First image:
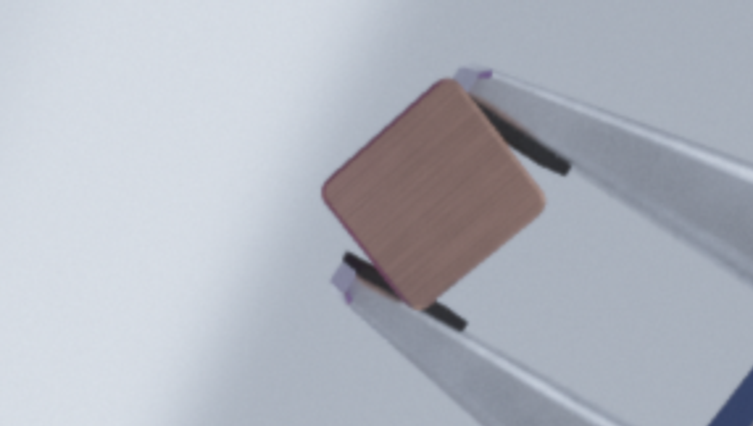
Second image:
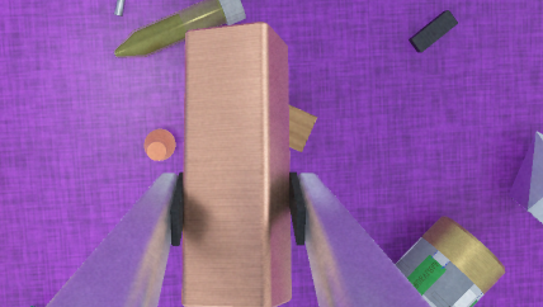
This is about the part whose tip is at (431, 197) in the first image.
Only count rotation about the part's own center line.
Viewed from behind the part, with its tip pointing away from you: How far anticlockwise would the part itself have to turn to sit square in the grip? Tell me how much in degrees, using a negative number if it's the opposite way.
-19
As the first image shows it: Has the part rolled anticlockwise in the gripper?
No
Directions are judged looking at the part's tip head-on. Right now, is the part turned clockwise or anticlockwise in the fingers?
Clockwise
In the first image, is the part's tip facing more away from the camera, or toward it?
Toward
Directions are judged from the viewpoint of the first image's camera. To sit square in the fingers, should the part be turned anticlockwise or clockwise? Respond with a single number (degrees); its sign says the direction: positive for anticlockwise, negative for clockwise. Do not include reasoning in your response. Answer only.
19
